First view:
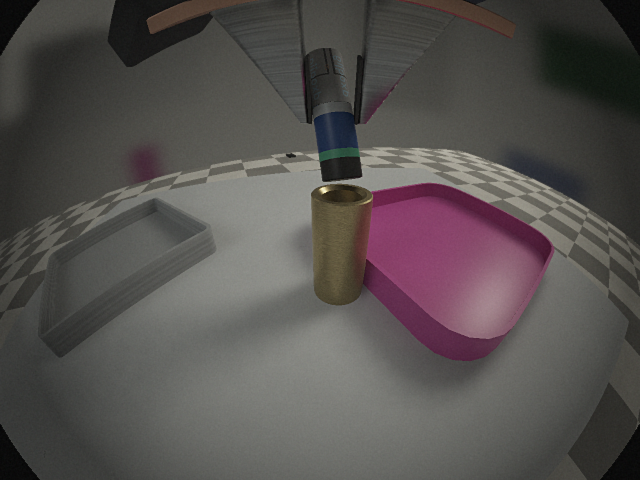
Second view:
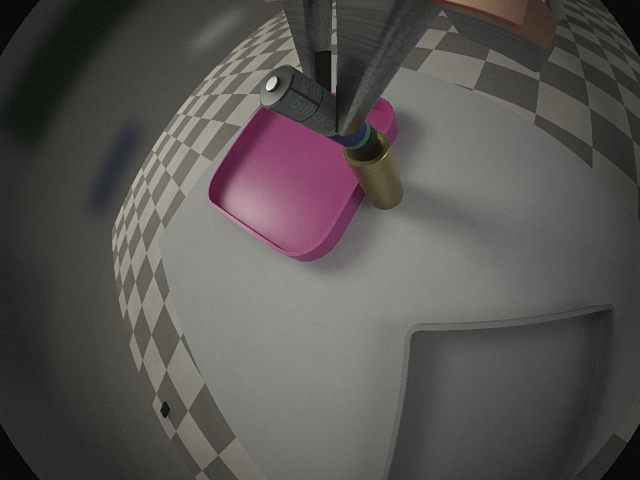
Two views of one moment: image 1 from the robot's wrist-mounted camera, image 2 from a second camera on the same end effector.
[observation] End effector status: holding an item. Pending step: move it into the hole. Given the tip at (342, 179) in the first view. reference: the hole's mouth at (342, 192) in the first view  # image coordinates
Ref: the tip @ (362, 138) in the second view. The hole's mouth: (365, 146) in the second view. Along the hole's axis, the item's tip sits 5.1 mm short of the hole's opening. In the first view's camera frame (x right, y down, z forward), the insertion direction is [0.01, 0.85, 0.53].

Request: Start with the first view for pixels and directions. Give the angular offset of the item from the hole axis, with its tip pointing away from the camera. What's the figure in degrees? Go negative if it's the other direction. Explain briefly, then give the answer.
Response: If it were straight, the item would be seen about 73° from end-on
It's seen about 92° from end-on
Its top leans 92 - 73 = 19° away from the camera, so its tip points towards the camera
Final answer: -19
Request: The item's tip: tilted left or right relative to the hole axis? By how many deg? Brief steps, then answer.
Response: Tip at (342, 179)
50 mm back along its center line: (322, 57)
If it were straight, that would be at (343, 36)
The difference has a component of 23.2 px left
At about 2.89 px/mm, that's 23.2 / 2.89 = 8.0 mm
Its top leans asin(8.0 / 50) = 9° that way, so its tip points right
Final answer: right, 9 degrees
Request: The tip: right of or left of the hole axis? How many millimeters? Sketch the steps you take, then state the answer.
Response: Tip at (342, 179), hole at (342, 192)
Gap along the axis ≈ 5.1 mm
Pushed straight in, it lands at (342, 193)
Its miss has a component of 0.0 px right
Scale that way ≈ 2.78 px/mm
Offset = 0.0 / 2.78 = 0.0 mm
Final answer: 0.0 mm
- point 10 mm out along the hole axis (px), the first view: (342, 166)
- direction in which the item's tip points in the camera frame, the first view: [0.14, 0.97, 0.20]
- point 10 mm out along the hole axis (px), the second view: (358, 131)
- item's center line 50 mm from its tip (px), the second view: (274, 85)
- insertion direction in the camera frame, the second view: [0.43, 0.29, 0.85]
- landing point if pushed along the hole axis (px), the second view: (366, 145)
